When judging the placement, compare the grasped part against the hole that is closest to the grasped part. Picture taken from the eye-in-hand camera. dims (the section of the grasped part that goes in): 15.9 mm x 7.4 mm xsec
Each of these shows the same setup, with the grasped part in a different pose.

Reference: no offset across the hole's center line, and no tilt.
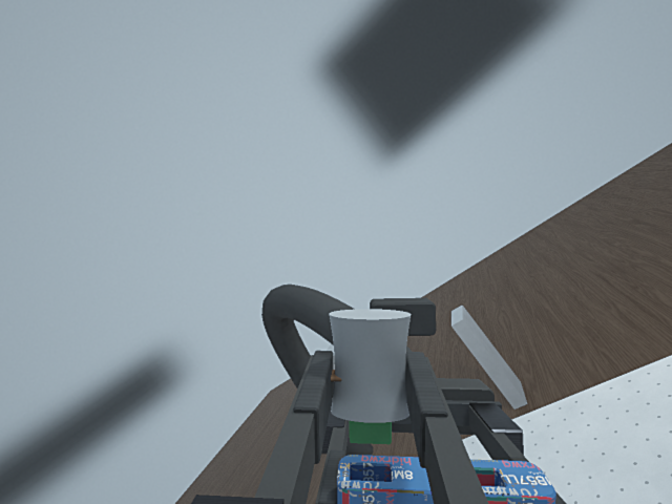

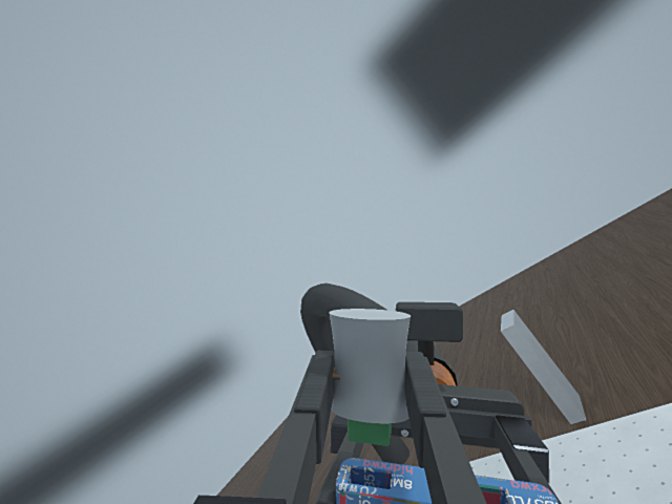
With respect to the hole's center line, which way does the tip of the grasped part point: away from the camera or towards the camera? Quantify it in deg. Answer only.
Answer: towards, 0.1°
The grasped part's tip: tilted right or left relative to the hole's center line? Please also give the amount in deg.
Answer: 0.0°
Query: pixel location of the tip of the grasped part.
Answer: [369, 437]
